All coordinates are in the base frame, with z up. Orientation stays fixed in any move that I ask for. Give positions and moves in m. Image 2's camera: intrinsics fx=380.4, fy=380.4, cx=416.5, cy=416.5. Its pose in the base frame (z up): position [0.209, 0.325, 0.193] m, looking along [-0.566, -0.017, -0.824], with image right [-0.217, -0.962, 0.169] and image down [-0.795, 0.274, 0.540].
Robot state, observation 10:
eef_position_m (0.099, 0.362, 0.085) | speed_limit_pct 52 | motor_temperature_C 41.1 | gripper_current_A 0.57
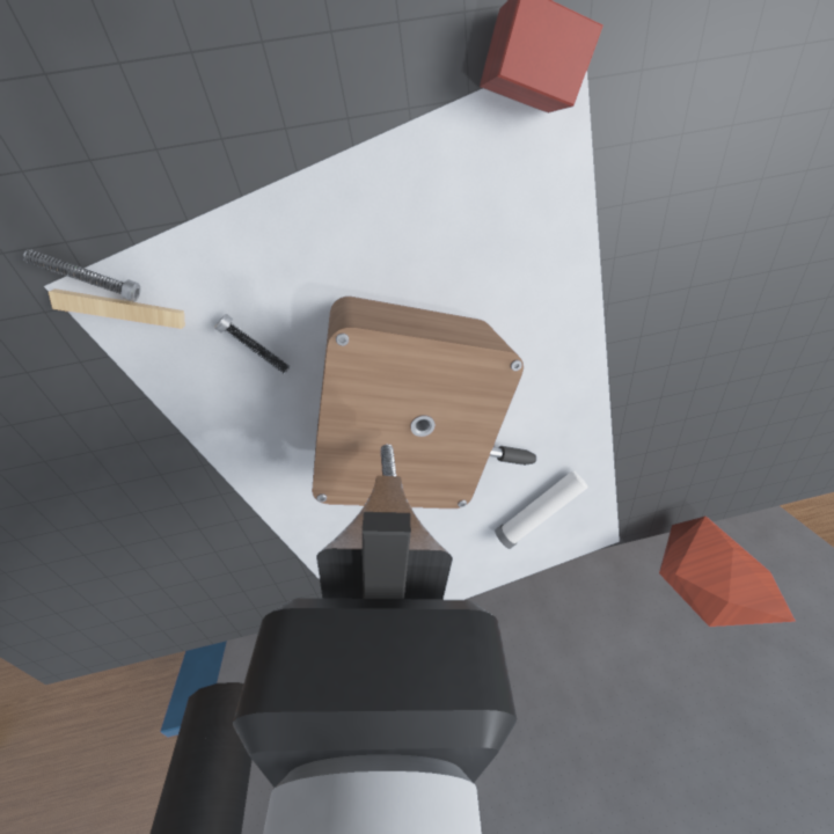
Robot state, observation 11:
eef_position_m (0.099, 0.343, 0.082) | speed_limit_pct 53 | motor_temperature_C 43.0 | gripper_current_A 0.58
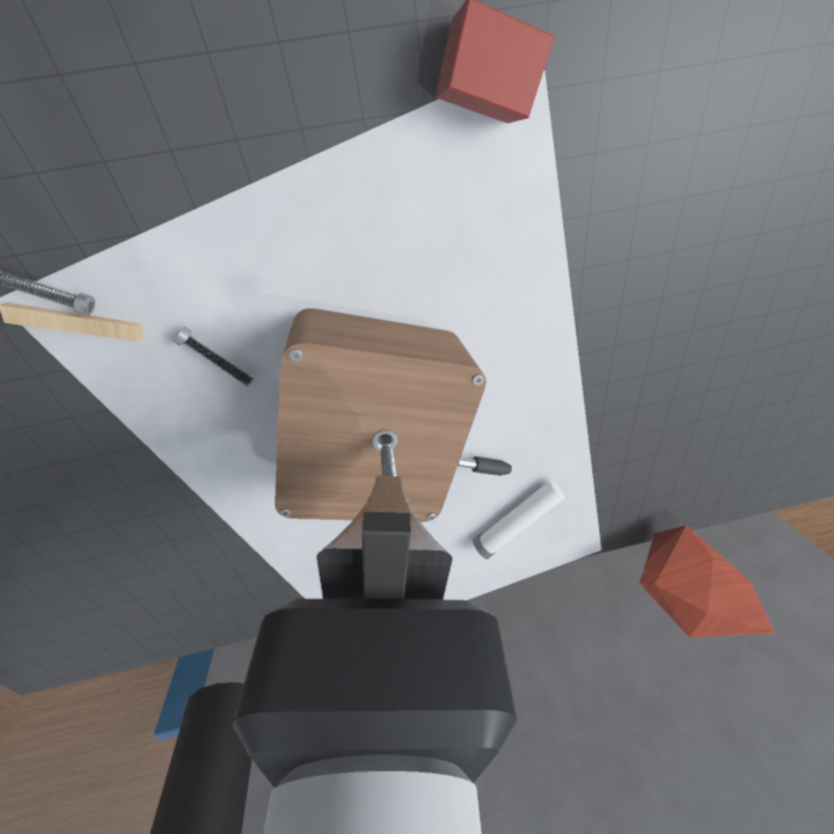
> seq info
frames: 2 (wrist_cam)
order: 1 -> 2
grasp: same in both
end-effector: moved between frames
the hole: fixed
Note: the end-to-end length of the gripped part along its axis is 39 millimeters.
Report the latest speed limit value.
53%
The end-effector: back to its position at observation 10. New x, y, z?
(0.099, 0.362, 0.085)
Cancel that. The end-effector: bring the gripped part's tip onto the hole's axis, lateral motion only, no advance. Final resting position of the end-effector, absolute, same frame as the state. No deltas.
(0.099, 0.343, 0.082)
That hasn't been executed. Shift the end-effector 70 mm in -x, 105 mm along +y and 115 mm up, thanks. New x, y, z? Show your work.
Now at (0.099, 0.343, 0.082)
Move by (-0.070, 0.105, 0.115)
x: 0.099 - 0.070 = 0.029
y: 0.343 + 0.105 = 0.448
z: 0.082 + 0.115 = 0.197
Answer: (0.029, 0.448, 0.197)
